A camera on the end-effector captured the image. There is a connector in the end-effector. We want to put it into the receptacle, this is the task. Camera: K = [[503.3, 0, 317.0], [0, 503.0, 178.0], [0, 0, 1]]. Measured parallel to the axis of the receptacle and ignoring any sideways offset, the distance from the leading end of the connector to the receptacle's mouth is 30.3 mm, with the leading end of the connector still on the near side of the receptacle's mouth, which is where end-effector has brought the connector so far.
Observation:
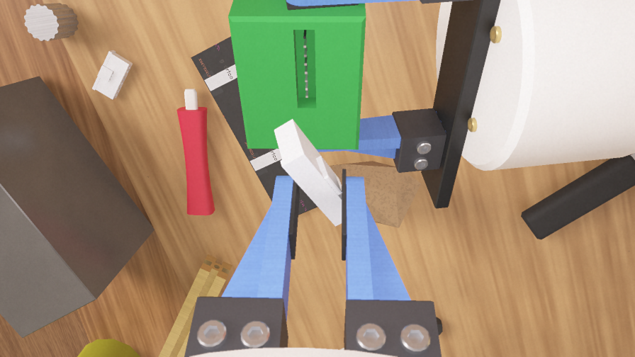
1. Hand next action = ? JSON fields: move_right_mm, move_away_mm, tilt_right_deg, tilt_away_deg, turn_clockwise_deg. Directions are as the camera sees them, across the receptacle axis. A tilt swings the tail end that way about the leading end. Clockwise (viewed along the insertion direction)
{"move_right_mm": -2.6, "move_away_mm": -6.6, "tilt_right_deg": -15, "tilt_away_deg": 2, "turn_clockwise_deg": 27}

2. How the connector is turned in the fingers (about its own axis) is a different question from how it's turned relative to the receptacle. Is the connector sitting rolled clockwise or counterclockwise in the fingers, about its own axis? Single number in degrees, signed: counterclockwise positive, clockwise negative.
+27

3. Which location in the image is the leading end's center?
(308, 155)

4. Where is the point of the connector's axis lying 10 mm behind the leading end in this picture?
(316, 180)

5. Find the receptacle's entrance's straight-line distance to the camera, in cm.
15.6 cm

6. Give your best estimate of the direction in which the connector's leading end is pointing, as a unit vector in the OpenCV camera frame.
[-0.23, -0.68, 0.70]

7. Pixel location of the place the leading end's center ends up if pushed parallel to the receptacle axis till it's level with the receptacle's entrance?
(312, 90)

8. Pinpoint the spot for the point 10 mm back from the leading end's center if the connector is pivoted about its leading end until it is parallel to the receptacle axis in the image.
(306, 181)
